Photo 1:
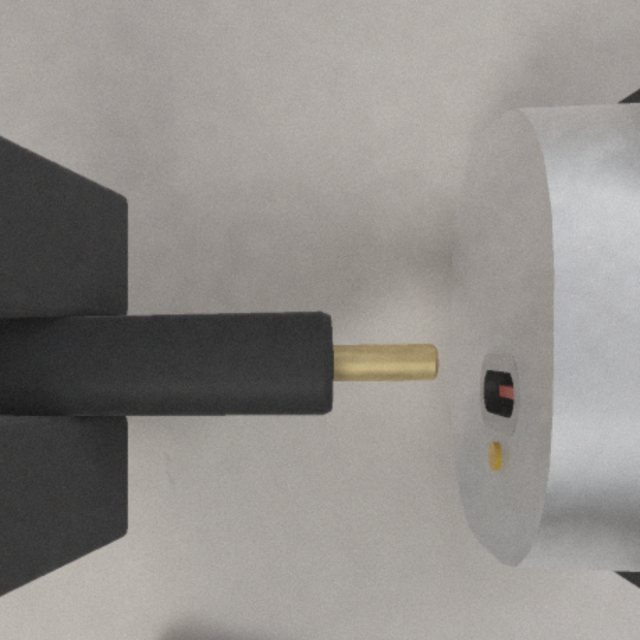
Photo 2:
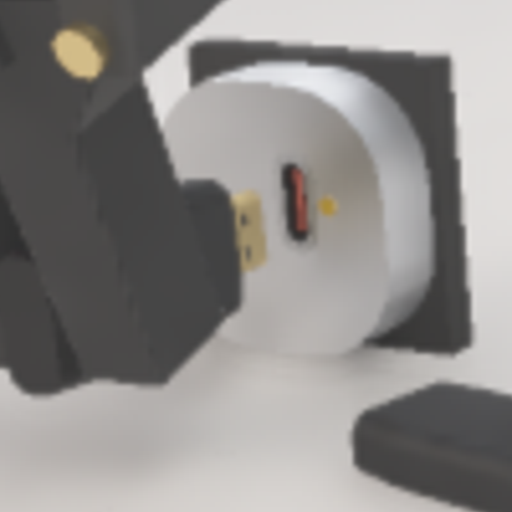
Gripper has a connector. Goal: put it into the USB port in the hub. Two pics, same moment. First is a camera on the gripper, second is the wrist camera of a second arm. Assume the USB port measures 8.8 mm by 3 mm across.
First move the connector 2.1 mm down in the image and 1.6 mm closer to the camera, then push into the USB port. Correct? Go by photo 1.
Yes. It's already straight, so go ahead.
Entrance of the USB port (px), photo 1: (498, 393)
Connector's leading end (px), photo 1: (429, 362)
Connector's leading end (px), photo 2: (256, 226)
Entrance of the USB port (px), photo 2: (295, 202)
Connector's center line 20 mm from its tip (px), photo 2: (129, 282)
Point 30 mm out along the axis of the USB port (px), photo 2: (101, 284)
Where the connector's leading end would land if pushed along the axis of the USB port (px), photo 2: (281, 216)
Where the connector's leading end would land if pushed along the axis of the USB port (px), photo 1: (492, 362)
